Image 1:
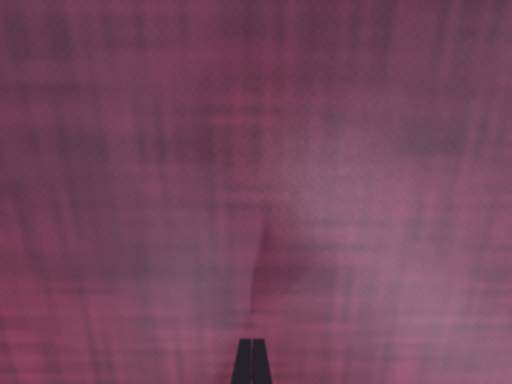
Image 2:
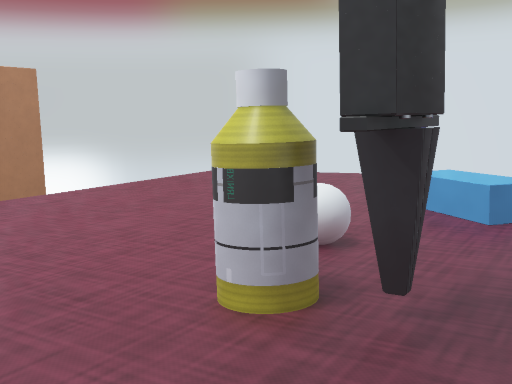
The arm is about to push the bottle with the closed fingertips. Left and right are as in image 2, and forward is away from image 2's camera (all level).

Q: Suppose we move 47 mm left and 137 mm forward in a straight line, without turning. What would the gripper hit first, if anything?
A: The bottle
